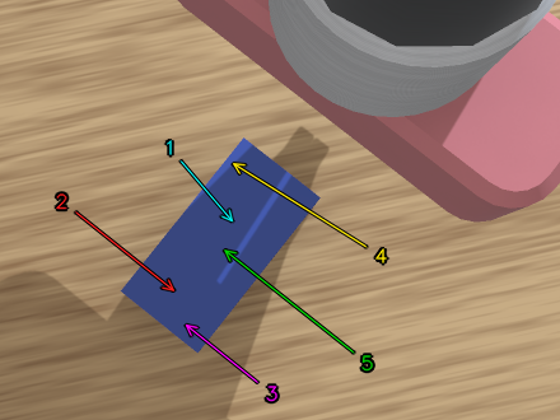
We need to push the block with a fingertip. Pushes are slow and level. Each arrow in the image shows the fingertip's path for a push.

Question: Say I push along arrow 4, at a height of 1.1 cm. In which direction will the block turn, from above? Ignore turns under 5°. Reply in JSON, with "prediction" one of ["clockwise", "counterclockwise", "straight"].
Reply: {"prediction": "counterclockwise"}
